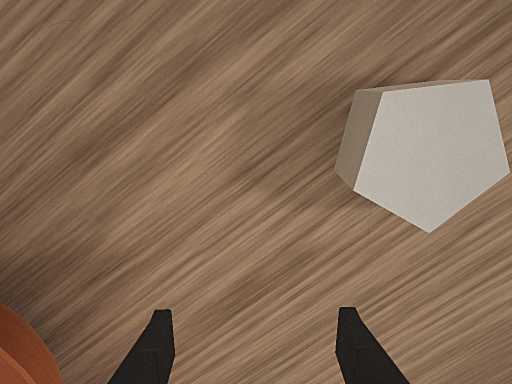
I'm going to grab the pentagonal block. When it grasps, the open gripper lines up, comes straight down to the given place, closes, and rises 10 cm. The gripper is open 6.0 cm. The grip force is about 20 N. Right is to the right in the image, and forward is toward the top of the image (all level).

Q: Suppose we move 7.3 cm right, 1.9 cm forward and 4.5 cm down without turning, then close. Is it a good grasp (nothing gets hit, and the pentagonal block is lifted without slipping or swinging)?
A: No

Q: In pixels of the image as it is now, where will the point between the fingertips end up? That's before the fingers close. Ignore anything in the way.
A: (404, 231)
